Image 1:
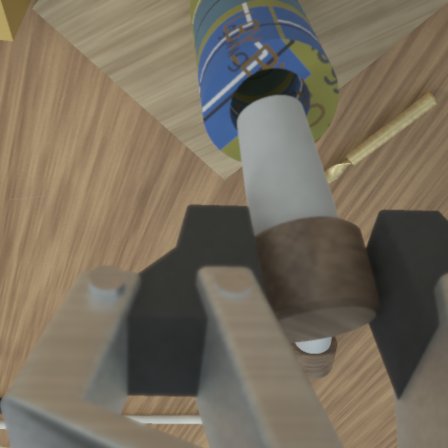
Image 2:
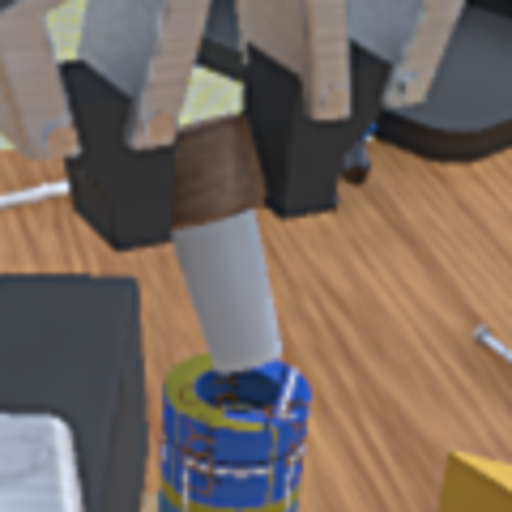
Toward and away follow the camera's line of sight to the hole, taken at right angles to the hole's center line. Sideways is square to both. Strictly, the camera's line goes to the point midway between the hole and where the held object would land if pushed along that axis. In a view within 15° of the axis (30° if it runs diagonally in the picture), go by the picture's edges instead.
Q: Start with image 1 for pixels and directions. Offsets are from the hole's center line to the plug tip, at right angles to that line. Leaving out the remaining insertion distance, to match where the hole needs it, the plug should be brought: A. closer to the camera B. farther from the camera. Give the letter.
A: B
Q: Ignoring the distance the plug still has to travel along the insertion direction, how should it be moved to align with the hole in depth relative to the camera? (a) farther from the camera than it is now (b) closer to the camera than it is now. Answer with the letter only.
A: a
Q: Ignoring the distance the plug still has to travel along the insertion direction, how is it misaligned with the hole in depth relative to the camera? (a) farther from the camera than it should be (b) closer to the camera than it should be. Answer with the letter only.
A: b
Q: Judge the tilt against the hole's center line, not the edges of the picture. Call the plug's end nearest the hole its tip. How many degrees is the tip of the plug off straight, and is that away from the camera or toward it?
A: 25°, toward the camera
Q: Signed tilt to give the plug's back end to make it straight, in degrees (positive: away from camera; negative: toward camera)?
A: -25°
